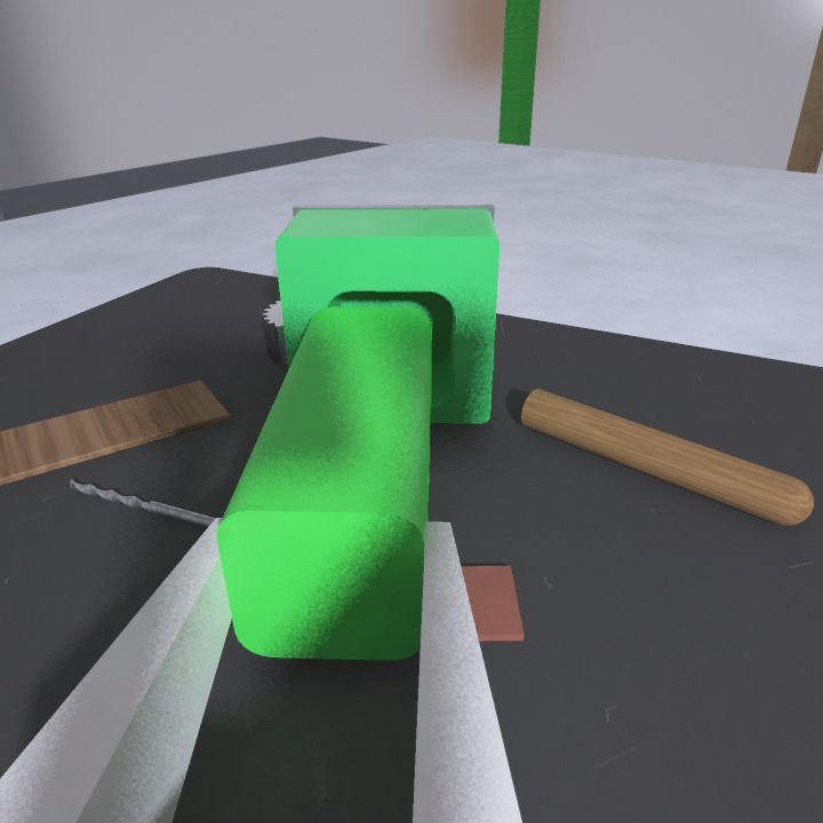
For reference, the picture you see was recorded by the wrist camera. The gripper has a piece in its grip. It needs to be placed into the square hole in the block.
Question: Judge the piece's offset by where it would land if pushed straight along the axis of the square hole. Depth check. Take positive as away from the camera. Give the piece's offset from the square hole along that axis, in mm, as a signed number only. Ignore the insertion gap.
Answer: +1.4
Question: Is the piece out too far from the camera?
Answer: Yes
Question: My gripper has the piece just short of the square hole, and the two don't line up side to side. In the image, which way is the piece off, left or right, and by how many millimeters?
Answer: Left, 5.9 mm
